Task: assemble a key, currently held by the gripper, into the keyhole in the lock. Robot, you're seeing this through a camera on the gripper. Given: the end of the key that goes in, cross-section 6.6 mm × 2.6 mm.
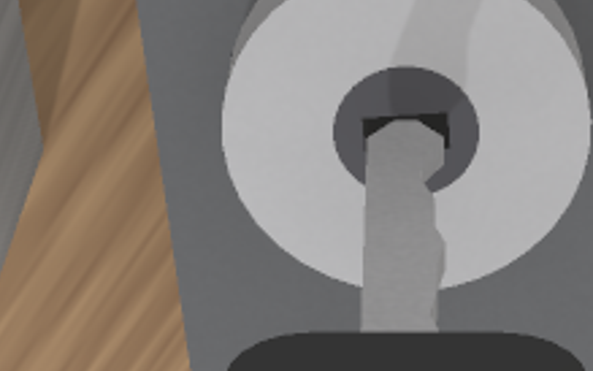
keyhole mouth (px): [406, 132]
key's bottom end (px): [406, 133]
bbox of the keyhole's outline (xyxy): [361, 112, 450, 153]
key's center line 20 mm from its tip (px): [406, 261]
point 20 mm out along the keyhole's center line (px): [405, 248]
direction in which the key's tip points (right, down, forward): [0.00, -0.51, 0.86]
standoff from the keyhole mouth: 0.2 mm
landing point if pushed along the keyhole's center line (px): [406, 132]
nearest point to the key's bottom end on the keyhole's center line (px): [406, 134]
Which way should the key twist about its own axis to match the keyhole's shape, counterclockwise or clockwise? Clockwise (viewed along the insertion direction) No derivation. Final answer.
counterclockwise
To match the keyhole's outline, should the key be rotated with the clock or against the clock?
against
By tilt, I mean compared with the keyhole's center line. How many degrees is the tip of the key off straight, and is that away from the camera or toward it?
3°, toward the camera
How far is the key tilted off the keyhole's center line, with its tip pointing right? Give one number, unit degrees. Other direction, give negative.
0
